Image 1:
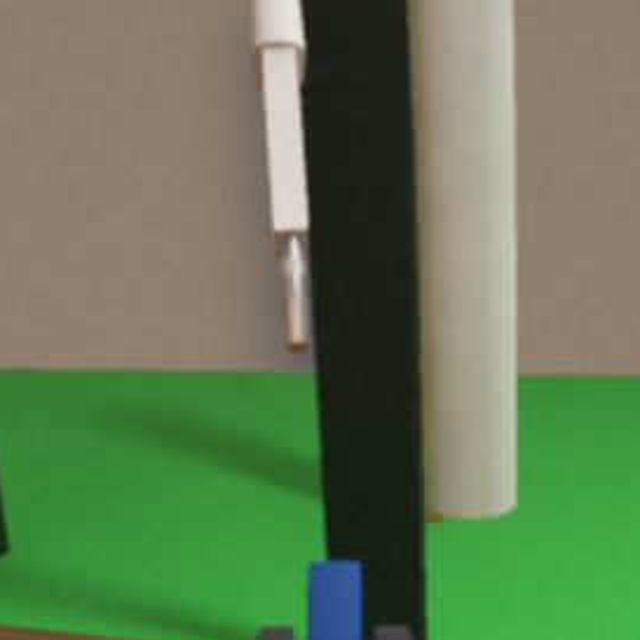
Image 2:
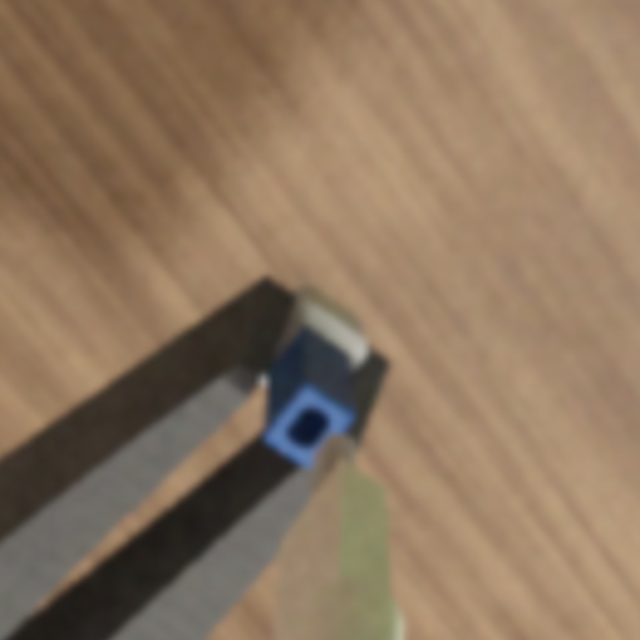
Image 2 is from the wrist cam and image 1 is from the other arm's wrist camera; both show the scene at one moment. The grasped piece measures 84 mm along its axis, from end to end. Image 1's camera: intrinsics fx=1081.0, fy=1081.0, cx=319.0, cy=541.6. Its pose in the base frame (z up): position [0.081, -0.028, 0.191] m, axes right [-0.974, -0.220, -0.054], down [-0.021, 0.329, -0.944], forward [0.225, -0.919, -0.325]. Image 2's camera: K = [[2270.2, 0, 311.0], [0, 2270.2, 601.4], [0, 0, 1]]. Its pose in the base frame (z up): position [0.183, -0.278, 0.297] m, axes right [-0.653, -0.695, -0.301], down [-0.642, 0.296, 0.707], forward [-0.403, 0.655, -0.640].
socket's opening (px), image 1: (333, 563)
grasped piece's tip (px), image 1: (297, 347)
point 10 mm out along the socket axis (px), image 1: (333, 477)
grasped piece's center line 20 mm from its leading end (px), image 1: (287, 202)
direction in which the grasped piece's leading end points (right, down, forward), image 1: [0.07, 0.98, -0.18]
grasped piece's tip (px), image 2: (333, 454)
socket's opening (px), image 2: (308, 427)
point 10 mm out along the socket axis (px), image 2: (307, 472)
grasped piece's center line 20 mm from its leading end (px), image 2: (332, 544)
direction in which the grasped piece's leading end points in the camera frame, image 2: [0.01, -0.39, 0.92]
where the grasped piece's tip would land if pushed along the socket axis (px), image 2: (331, 325)
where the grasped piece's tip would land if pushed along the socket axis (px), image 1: (297, 570)
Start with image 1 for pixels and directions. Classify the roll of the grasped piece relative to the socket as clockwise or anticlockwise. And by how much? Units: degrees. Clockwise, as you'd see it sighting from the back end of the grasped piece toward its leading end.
Can't tell exactly from this view: probably between 6° clockwise and 24° anticlockwise. I'd look again from closer, or from another side.
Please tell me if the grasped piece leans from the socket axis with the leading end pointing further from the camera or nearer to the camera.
nearer
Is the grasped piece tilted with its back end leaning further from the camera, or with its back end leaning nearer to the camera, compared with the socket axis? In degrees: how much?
further, 4°
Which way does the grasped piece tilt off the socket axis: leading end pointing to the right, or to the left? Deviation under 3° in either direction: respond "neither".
right
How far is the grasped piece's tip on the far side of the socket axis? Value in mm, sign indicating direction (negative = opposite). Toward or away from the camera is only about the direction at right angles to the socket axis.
9.7
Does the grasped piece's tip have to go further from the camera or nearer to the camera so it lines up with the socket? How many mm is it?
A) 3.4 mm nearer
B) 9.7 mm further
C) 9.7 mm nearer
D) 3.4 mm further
C
